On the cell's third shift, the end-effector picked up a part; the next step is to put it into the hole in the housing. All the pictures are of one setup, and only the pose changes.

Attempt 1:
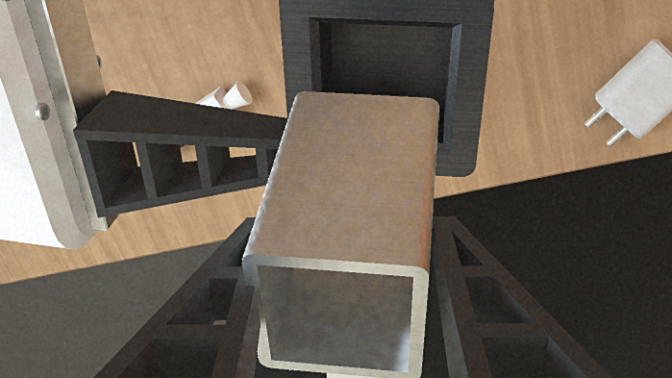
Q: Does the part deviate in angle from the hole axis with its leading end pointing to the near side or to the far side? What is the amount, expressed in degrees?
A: near side, 4.4 deg

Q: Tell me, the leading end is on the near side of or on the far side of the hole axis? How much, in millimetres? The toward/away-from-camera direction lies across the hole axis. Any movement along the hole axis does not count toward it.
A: far side, 3.7 mm

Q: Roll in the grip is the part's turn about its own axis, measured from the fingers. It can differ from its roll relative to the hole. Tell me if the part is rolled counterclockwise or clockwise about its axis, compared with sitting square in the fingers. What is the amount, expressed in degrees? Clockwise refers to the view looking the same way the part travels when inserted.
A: counterclockwise, 0.9 deg
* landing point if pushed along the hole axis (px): (376, 101)

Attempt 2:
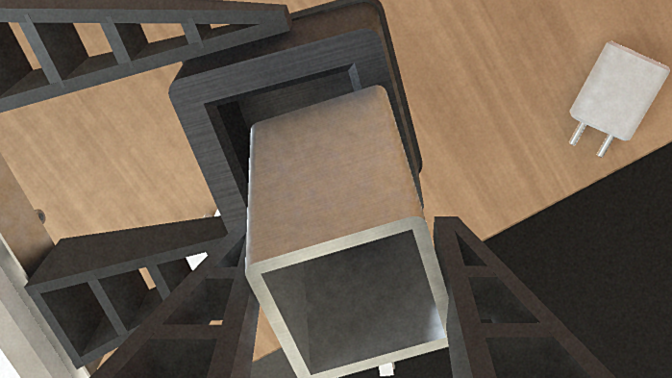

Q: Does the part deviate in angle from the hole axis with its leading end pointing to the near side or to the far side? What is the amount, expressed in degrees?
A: near side, 3.5 deg

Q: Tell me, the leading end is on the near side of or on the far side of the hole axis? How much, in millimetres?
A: near side, 1.8 mm

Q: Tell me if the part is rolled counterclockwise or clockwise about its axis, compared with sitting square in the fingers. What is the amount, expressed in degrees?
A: counterclockwise, 16.4 deg

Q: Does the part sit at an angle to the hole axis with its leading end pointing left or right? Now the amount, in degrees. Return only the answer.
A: left, 5.8 deg
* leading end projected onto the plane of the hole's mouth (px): (336, 149)

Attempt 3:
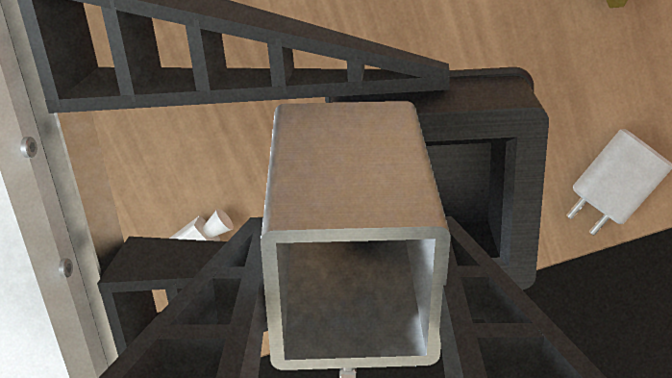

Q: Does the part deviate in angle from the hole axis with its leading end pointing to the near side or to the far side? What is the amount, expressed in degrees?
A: near side, 3.7 deg

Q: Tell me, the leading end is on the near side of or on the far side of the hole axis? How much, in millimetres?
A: near side, 14.8 mm

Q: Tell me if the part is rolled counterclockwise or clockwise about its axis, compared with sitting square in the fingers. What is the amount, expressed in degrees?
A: clockwise, 0.1 deg

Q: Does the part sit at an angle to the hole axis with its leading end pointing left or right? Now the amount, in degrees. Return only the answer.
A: left, 1.9 deg
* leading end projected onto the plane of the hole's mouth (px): (345, 162)

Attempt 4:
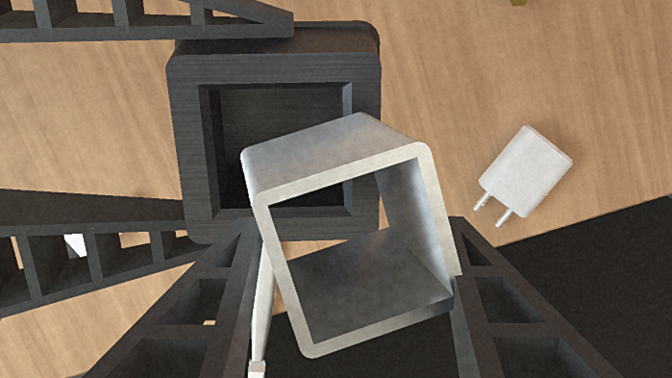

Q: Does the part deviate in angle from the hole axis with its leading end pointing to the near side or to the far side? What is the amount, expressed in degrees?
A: far side, 14.7 deg

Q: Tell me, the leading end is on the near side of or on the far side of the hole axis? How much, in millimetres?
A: far side, 4.1 mm

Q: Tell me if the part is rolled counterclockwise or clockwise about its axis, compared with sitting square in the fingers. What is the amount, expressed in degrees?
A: counterclockwise, 15.9 deg

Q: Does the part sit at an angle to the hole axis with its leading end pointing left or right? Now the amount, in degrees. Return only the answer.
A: left, 6.9 deg
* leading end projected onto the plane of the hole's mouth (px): (321, 171)

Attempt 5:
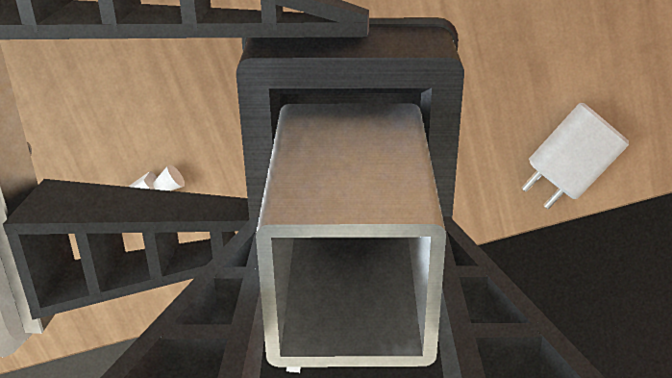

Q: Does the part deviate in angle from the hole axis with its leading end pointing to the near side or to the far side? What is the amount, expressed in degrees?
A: 0.0 deg

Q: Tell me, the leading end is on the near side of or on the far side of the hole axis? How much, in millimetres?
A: 0.0 mm

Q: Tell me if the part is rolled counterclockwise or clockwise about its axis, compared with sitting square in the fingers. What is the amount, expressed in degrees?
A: 0.0 deg

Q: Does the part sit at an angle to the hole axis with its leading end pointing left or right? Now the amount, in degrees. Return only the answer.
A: 0.0 deg
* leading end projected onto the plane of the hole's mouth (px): (350, 161)

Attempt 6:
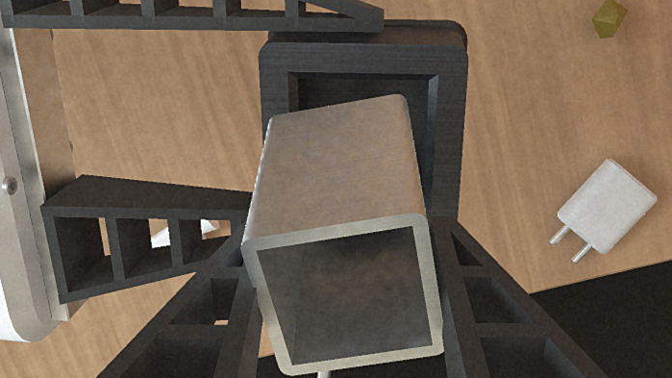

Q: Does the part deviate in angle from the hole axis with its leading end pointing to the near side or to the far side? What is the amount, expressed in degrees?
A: near side, 6.3 deg

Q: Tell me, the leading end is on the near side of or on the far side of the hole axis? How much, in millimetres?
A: far side, 0.5 mm

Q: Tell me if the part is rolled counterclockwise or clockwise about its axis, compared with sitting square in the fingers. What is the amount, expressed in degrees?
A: counterclockwise, 10.5 deg

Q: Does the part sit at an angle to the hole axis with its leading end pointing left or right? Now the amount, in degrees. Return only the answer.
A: left, 4.7 deg
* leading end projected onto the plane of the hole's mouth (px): (352, 145)

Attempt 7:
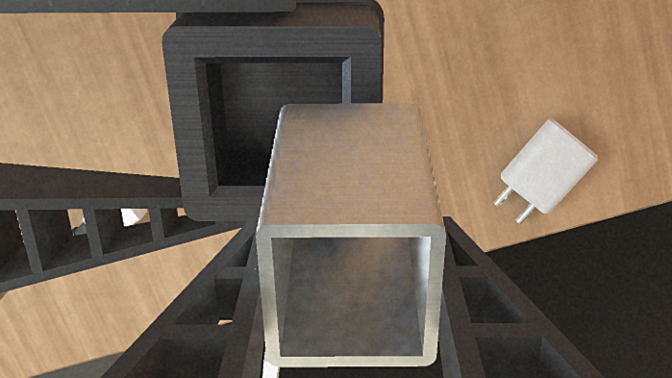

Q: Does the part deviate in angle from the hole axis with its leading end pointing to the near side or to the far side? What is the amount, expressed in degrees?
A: near side, 3.3 deg

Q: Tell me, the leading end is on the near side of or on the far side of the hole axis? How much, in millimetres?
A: far side, 1.9 mm

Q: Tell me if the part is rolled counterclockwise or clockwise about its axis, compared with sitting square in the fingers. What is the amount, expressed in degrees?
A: 0.0 deg

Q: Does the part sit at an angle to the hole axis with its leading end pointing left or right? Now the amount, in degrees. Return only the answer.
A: left, 0.6 deg
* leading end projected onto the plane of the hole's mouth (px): (350, 147)

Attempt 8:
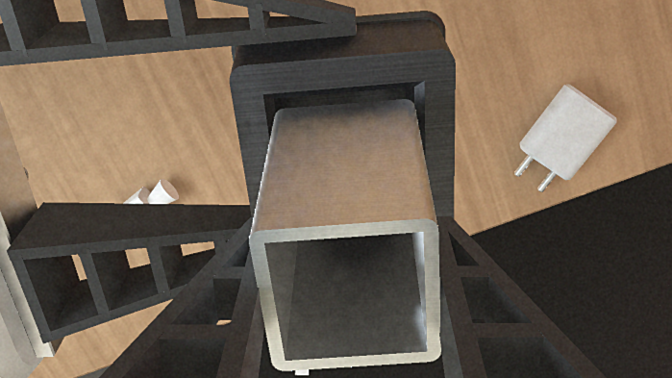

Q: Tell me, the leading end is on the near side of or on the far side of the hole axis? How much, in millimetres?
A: near side, 0.2 mm

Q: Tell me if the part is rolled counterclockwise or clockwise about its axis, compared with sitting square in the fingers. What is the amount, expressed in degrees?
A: counterclockwise, 4.5 deg

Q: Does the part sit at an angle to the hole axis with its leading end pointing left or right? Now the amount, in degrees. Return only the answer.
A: right, 3.0 deg
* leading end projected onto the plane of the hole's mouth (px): (348, 159)
